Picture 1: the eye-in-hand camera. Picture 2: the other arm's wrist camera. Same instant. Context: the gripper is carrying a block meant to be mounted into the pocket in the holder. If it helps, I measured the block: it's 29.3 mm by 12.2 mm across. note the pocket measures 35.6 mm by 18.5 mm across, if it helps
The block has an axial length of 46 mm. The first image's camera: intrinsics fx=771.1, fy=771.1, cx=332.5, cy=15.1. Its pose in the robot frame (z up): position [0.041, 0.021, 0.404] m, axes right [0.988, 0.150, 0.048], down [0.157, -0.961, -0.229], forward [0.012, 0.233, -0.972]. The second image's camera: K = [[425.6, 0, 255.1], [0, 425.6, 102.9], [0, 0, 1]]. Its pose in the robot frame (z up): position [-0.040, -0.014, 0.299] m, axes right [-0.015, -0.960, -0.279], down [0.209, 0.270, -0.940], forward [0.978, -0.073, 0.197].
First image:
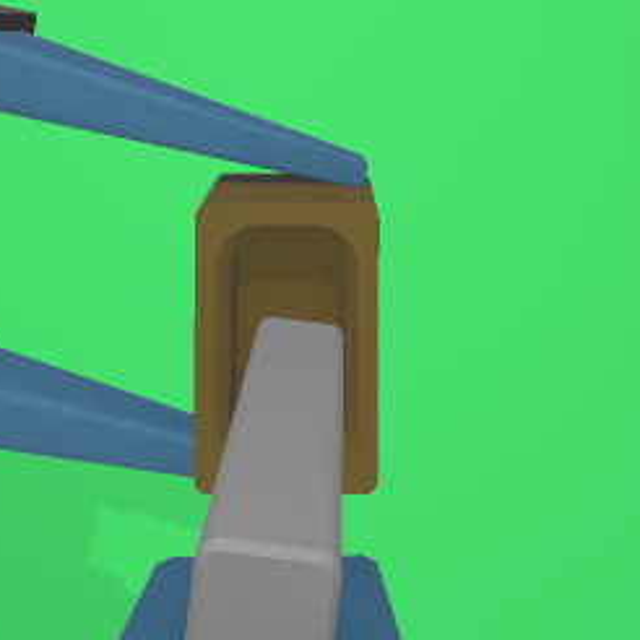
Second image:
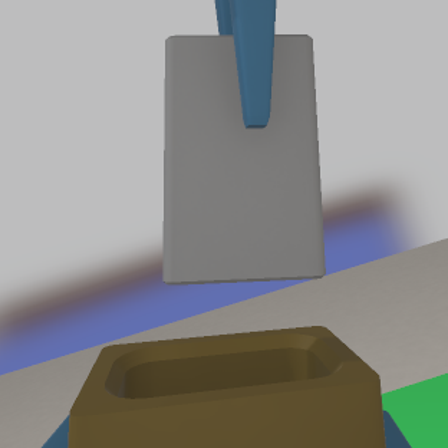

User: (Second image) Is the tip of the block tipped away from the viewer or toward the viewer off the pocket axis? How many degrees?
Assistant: away, 1°
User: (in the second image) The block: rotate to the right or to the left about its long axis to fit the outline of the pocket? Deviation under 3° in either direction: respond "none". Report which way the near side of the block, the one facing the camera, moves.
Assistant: right
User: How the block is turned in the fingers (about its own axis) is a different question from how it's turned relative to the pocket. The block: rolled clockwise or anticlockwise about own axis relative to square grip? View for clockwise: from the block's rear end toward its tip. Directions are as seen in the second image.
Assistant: clockwise
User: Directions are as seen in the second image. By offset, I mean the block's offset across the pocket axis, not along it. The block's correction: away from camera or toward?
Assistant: Toward the camera.
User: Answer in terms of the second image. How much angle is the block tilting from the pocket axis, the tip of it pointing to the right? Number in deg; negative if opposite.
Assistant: 0
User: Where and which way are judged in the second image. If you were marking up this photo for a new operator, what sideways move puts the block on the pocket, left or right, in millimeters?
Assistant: Left, 3.8 mm
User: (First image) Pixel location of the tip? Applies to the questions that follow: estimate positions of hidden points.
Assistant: (290, 421)
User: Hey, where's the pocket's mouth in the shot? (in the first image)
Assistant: (286, 349)
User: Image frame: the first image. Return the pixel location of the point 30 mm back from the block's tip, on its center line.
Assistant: (268, 581)
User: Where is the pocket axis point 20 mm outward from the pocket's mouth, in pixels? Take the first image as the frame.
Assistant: (278, 417)
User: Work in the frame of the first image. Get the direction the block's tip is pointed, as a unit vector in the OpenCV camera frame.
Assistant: [0.02, -0.01, 1.00]
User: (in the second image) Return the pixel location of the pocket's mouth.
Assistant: (225, 360)
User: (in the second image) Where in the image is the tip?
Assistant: (244, 275)
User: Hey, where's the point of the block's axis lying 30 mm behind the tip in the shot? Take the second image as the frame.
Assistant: (240, 118)
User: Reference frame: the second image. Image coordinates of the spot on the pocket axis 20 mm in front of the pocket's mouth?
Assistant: (223, 242)
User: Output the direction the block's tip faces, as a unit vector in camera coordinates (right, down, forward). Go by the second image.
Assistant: [0.03, 0.98, -0.18]
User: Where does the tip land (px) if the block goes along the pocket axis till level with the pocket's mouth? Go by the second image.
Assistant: (246, 355)
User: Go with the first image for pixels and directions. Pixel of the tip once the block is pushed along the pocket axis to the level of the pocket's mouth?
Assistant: (294, 374)
